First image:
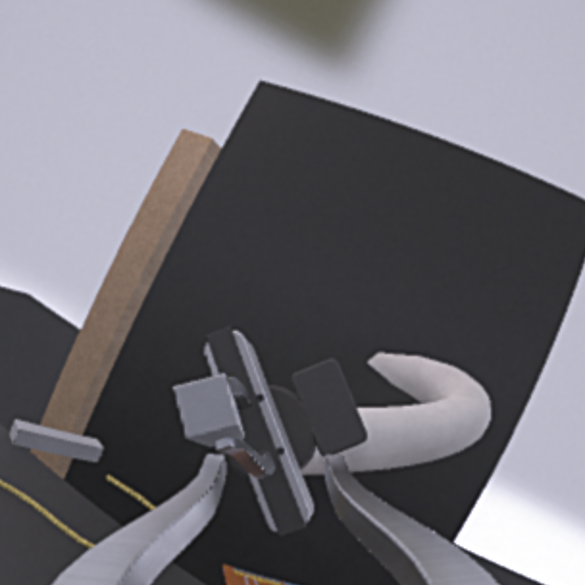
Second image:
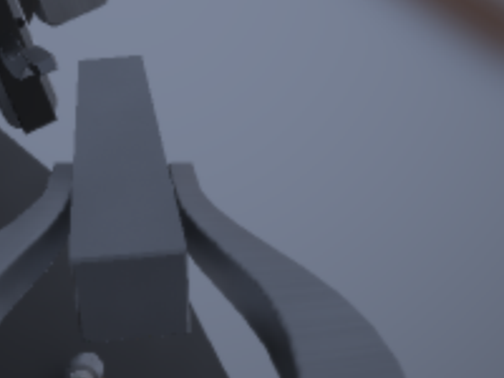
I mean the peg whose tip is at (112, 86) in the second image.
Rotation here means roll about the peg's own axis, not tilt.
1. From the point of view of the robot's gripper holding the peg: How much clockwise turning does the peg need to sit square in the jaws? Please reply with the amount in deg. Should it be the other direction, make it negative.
4
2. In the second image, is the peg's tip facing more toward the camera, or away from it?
Away
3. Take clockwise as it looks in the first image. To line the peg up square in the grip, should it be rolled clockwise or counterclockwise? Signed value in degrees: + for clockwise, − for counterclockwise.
-4
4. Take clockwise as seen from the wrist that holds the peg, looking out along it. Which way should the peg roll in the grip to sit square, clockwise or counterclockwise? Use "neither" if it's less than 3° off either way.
Clockwise
